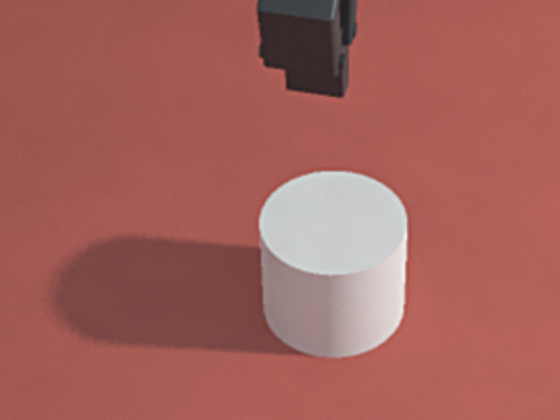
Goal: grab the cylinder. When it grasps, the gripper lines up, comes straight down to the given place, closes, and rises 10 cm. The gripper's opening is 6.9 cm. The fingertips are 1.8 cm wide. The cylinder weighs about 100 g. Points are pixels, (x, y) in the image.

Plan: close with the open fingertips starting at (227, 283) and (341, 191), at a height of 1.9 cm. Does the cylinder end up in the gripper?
No
